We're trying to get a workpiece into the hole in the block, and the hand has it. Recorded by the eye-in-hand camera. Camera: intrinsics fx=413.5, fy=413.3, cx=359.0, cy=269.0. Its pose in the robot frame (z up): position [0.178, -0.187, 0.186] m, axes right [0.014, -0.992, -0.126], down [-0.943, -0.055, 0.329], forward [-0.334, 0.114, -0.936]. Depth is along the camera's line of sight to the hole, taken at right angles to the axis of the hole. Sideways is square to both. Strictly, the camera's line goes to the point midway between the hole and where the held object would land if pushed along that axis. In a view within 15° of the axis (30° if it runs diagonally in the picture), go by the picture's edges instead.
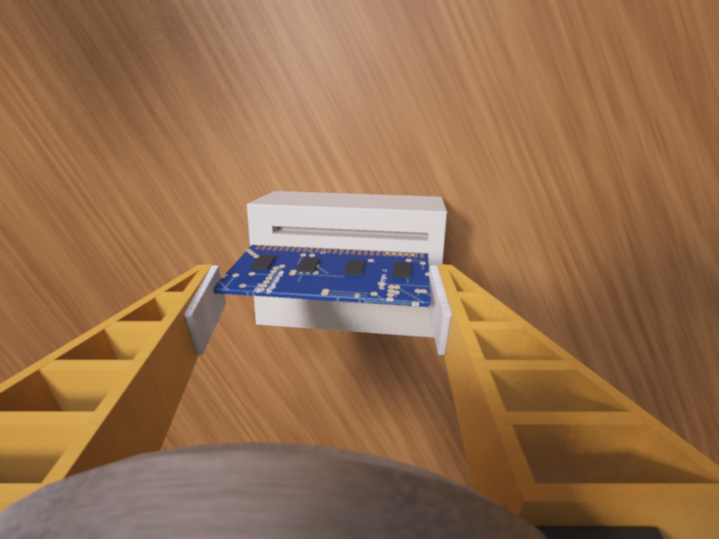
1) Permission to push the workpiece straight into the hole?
No. Tilt the workpiece's rear end 4° left and 6° closer to the camera, pivoting on its leading end. Then guide it straight in.

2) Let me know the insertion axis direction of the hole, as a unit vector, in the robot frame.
[0.00, 0.00, -1.00]

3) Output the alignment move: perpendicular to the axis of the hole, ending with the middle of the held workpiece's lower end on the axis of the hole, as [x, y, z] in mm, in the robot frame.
[0.0, 0.0, 0.0]

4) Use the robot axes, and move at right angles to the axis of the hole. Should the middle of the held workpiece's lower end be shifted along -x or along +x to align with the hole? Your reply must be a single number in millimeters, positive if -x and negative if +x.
0.0

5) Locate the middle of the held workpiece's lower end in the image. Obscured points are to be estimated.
(338, 250)

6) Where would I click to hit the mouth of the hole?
(348, 233)

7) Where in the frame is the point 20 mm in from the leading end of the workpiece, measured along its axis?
(326, 278)

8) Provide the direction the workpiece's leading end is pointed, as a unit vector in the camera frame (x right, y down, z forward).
[0.12, -0.45, 0.89]

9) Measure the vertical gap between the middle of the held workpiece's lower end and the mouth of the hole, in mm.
23.1

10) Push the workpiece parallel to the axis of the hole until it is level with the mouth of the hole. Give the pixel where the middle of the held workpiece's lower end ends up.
(348, 233)

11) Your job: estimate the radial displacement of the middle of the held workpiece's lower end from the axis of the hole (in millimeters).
0.0

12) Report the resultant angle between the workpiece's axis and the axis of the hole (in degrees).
7
